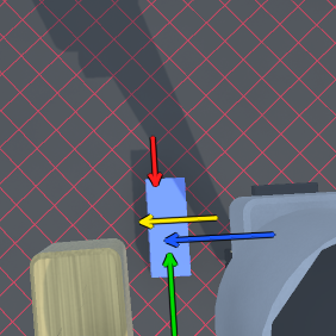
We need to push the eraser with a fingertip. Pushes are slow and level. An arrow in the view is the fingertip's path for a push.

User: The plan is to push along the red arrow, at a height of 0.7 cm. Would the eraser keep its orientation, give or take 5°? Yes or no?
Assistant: Yes
